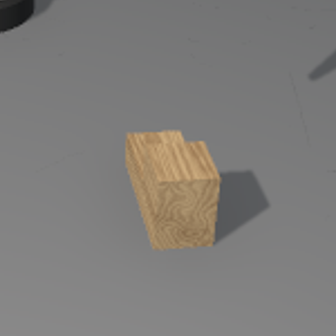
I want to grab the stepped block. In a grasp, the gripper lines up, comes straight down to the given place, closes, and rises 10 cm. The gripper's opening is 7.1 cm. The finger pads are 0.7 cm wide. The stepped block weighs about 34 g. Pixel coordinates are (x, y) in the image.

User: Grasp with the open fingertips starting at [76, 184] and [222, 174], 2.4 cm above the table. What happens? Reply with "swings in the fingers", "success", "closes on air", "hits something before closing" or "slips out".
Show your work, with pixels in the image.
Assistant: Way in: clear.
The fingers overlap it by 1.5 cm from their tips.
Width at the pads: 2.8 cm
Once gripped, the pads press on it about 5° from head-on.
Weight: about 34 g
Center of mass: [171, 184], 0.7 cm horizontally from the middle of where it's gripped
The pads can hold that.
Answer: success
